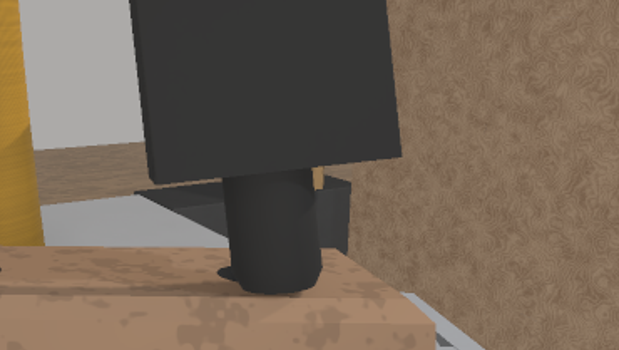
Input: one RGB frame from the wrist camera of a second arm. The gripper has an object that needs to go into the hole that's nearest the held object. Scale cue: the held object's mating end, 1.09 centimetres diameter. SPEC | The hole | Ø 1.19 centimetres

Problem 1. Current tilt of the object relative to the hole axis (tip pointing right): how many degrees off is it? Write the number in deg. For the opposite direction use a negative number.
+6.7
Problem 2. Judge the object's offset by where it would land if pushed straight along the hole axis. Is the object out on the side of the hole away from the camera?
No
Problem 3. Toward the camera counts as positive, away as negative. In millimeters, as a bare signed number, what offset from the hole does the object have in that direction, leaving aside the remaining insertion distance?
8
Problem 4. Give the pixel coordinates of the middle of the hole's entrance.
(261, 274)
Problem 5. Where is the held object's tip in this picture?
(278, 284)
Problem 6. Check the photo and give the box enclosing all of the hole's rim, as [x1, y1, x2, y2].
[216, 264, 306, 285]
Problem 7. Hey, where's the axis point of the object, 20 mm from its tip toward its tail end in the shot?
(260, 122)
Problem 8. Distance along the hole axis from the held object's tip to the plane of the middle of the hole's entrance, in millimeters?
1 mm
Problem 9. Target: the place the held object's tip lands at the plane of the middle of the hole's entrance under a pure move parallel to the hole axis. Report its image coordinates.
(278, 289)
